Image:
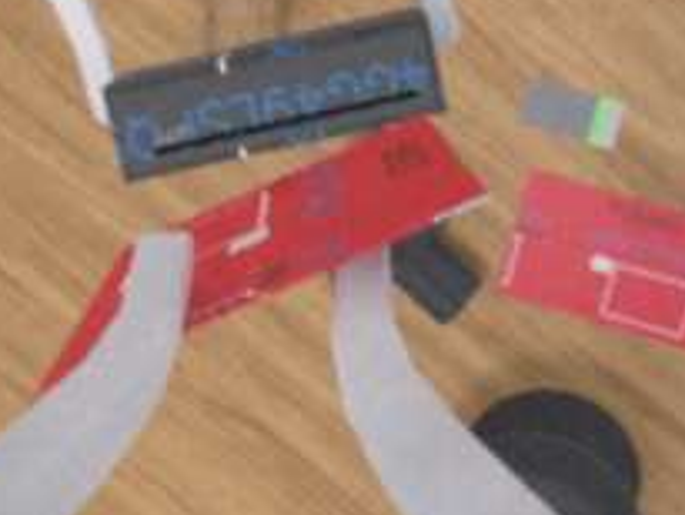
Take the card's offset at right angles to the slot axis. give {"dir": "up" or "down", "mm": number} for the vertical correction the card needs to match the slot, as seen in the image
{"dir": "up", "mm": 2.8}

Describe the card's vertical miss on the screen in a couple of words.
Too far down

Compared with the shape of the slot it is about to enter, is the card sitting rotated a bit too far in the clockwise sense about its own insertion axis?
No

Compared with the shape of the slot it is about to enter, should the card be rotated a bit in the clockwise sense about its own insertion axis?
Yes

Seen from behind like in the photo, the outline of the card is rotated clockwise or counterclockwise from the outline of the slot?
counterclockwise

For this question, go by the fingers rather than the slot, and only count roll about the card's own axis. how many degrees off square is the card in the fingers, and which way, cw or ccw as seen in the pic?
26° ccw
